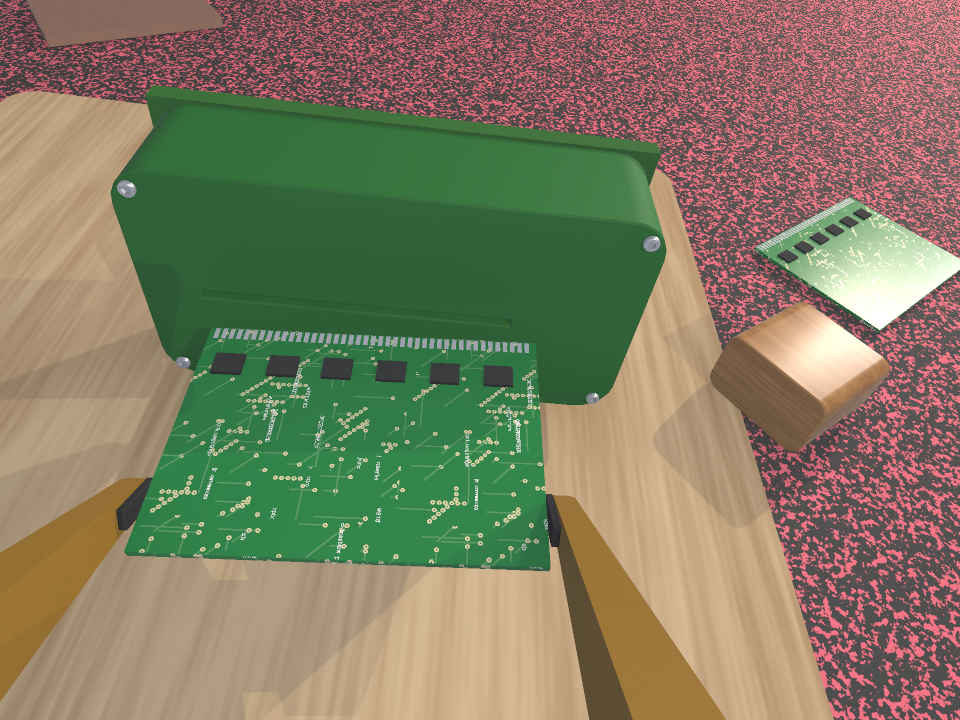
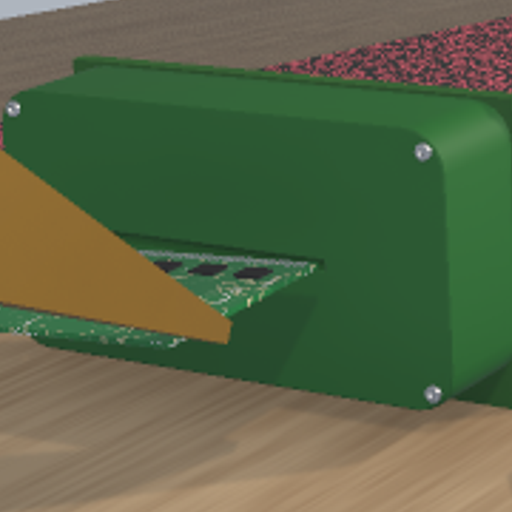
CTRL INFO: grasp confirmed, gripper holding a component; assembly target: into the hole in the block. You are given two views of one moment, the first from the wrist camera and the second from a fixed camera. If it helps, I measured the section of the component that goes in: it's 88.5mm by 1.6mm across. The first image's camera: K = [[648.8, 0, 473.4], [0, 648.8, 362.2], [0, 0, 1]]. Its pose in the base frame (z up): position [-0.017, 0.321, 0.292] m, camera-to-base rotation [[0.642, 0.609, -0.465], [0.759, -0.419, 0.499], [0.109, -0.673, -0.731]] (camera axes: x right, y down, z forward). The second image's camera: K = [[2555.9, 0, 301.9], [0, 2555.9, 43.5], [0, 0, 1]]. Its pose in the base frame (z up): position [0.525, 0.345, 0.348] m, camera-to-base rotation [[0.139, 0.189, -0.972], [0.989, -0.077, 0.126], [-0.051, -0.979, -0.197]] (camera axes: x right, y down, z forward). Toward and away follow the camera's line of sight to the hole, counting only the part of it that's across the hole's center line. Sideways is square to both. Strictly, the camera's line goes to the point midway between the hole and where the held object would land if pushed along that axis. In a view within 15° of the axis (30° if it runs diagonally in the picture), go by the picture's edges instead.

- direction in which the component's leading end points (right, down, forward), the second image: [0.54, -0.22, 0.81]
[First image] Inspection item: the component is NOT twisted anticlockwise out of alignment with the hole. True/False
False
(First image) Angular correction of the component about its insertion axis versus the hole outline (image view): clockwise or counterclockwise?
clockwise
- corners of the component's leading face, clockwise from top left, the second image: x=50, y=242, x=309, y=262, x=310, y=268, x=51, y=248
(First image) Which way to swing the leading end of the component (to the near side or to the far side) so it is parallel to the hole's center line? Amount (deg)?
1 deg to the far side
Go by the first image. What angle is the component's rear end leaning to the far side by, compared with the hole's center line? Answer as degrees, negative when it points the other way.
+1
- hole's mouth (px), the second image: x=183, y=246
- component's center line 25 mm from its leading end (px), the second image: x=119, y=282
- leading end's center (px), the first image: x=375, y=336
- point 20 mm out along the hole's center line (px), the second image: x=138, y=266
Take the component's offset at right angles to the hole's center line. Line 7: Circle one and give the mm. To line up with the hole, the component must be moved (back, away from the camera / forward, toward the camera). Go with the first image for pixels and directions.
Back, away from the camera, 2.7 mm
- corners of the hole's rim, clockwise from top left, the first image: x=202, y=290, x=507, y=319, x=505, y=326, x=204, y=297
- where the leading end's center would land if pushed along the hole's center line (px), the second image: x=203, y=243
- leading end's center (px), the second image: x=176, y=255
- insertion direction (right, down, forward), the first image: [0.02, -0.73, 0.68]
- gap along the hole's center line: 12.3 mm
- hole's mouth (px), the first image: x=357, y=308
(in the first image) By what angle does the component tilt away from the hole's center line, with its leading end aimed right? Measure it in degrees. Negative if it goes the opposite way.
-1
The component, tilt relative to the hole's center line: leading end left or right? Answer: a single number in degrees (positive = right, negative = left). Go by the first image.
-1
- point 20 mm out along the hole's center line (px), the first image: x=346, y=359
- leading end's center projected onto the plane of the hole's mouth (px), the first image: x=380, y=306
